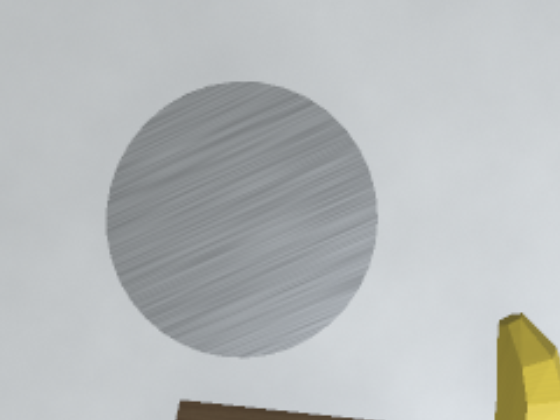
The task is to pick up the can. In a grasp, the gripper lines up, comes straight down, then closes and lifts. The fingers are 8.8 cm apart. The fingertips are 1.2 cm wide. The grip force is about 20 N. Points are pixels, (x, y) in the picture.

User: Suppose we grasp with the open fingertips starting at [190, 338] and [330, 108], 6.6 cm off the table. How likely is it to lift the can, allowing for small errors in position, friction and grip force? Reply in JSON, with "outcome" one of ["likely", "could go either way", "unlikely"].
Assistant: {"outcome": "likely"}
